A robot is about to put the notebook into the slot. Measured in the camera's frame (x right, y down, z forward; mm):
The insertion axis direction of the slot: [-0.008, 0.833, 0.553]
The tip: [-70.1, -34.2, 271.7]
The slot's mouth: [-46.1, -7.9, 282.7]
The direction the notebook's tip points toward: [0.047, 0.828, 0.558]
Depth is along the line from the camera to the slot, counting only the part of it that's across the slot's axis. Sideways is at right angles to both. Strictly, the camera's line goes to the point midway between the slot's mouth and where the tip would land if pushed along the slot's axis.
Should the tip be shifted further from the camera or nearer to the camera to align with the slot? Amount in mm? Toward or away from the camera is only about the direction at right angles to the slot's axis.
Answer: 10.8 mm nearer

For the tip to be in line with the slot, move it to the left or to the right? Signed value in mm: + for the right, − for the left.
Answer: 22.3

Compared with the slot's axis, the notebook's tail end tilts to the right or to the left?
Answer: left
